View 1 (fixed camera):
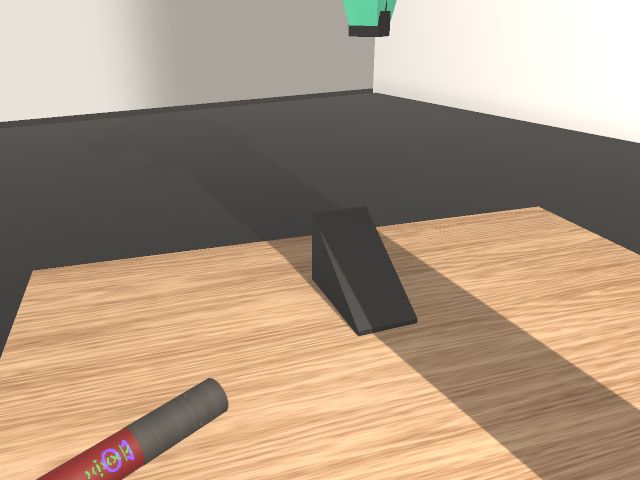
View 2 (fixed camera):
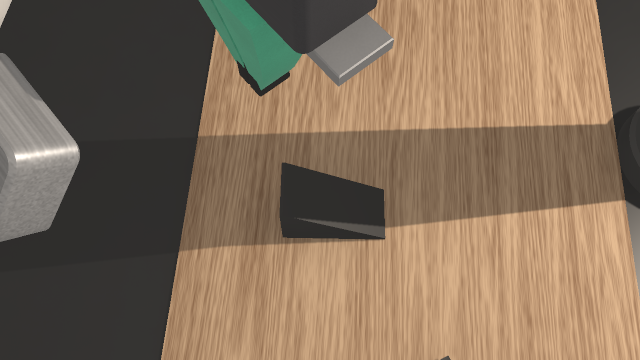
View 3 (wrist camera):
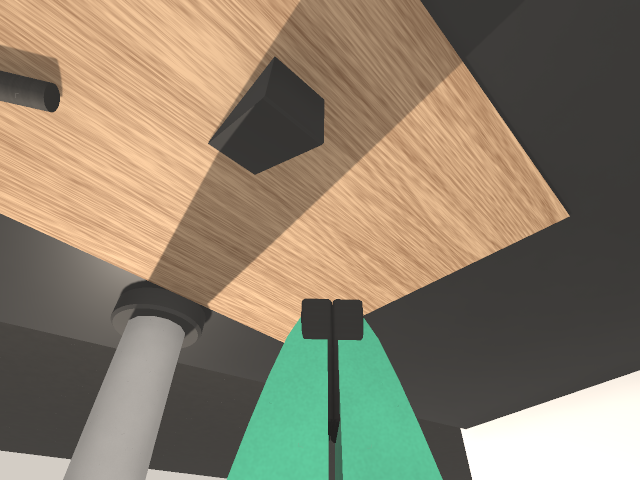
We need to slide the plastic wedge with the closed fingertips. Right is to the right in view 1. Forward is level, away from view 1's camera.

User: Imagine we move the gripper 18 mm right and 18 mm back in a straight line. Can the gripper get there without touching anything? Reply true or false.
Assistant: true
